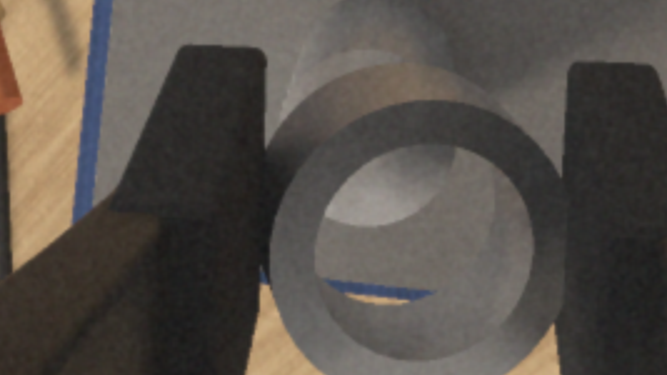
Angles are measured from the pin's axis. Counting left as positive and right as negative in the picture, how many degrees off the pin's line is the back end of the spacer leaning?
-12°
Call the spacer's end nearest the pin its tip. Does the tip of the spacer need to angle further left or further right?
Further right
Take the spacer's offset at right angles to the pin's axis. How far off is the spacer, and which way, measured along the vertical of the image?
2 mm toward the bottom
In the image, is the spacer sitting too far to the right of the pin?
Yes
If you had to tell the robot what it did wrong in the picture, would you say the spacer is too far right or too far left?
I'd say it's too far right.
